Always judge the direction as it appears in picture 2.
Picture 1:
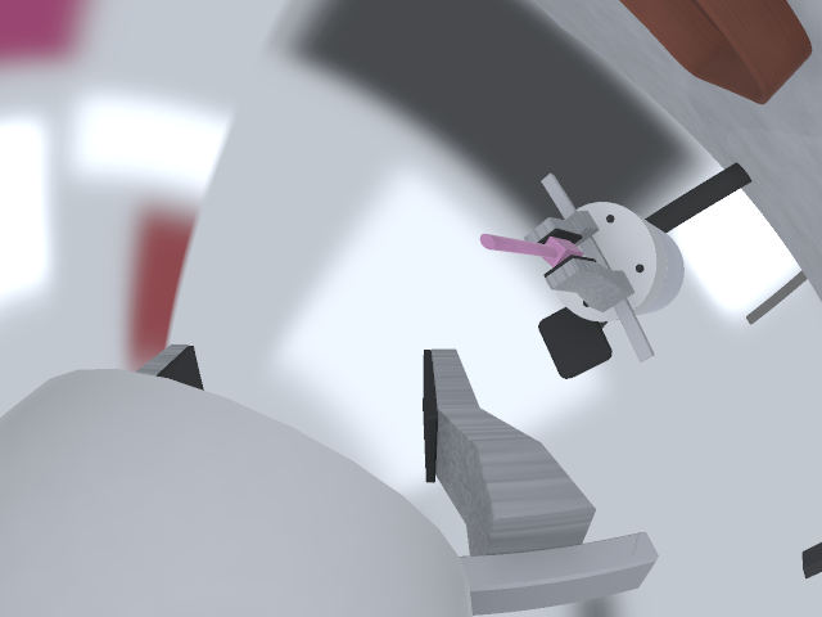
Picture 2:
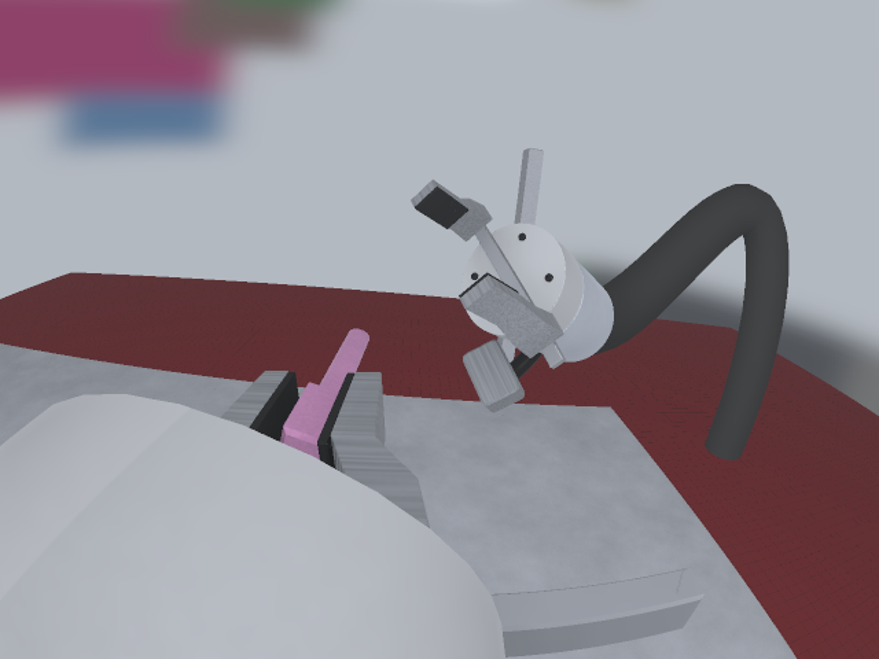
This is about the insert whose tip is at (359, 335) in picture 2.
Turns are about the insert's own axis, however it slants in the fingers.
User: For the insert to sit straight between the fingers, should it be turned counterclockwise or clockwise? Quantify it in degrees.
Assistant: 20° counterclockwise

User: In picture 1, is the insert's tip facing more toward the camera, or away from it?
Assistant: toward

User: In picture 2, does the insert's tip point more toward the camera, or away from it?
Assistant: away
